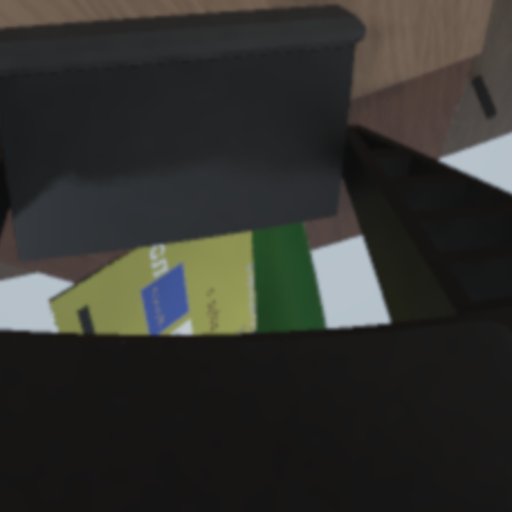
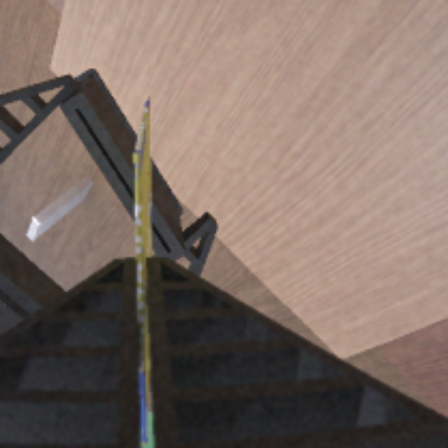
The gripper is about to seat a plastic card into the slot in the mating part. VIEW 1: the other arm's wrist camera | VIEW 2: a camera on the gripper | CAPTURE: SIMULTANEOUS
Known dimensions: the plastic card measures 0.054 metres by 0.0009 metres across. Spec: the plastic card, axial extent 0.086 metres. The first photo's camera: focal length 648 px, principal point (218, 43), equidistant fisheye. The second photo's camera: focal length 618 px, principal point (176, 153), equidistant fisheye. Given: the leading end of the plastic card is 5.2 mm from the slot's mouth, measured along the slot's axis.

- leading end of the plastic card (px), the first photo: (157, 233)
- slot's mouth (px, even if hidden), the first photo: (181, 228)
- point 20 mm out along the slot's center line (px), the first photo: (182, 306)
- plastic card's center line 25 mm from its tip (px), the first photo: (171, 318)
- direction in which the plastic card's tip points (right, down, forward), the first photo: [-0.07, -0.92, -0.38]
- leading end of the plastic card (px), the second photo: (149, 187)
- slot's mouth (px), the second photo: (124, 183)
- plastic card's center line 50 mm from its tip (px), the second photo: (145, 243)
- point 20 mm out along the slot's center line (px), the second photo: (122, 207)
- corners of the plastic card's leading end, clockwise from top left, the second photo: (146, 101), (149, 101), (152, 268), (149, 268)
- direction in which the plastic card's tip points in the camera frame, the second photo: [-0.03, -0.19, 0.98]
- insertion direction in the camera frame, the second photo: [-0.05, -0.28, 0.96]
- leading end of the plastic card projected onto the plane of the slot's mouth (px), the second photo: (149, 181)
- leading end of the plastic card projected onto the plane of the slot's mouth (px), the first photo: (156, 212)
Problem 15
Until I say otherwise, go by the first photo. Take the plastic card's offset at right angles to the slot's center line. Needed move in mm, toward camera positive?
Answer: 5.8 mm
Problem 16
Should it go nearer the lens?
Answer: Yes
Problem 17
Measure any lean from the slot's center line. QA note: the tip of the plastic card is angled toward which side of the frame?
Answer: Left
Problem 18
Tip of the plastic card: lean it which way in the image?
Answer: Right
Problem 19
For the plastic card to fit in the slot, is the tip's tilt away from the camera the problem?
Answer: No
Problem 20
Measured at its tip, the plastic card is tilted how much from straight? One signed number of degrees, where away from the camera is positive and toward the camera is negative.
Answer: -2°
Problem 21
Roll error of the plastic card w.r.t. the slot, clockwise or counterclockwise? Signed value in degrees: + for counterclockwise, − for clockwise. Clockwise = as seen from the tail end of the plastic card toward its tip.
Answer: -30
